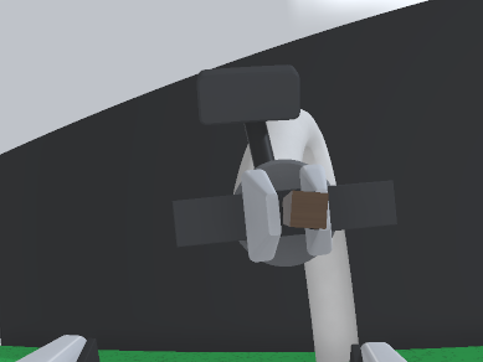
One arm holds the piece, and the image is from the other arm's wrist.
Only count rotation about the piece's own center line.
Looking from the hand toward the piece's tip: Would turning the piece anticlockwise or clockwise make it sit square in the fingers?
clockwise
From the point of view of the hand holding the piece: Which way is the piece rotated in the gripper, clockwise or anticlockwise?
anticlockwise
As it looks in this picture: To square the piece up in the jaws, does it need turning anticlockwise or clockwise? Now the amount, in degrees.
10° anticlockwise
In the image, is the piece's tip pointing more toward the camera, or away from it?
toward
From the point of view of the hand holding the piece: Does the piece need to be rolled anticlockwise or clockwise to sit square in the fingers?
clockwise
